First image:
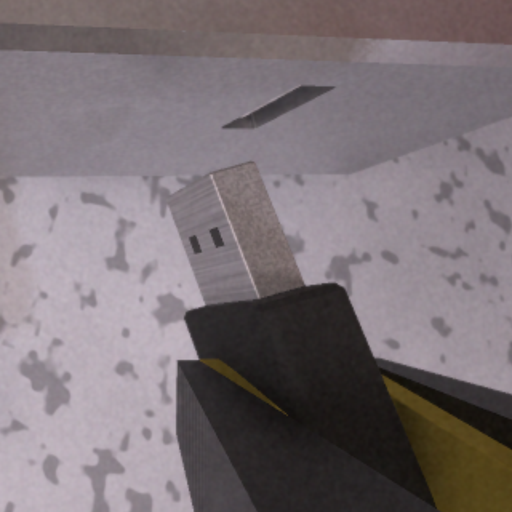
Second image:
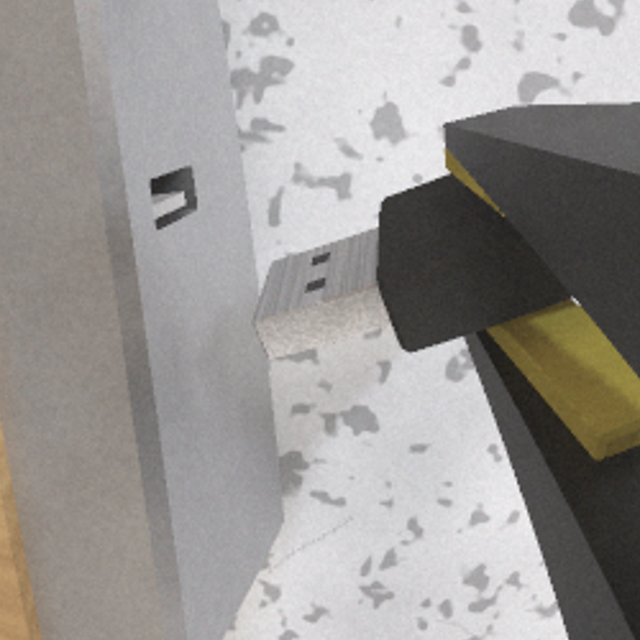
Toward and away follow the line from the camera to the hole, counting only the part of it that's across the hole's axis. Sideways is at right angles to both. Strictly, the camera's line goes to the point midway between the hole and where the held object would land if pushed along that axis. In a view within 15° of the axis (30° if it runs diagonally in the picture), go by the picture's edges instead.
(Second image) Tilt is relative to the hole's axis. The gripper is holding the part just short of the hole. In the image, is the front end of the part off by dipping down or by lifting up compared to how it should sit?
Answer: down
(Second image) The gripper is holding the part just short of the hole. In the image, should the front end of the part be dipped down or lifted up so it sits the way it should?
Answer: up
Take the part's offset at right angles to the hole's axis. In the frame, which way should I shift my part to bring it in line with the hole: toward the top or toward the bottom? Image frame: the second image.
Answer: top
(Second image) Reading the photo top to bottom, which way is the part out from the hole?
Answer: Toward the bottom
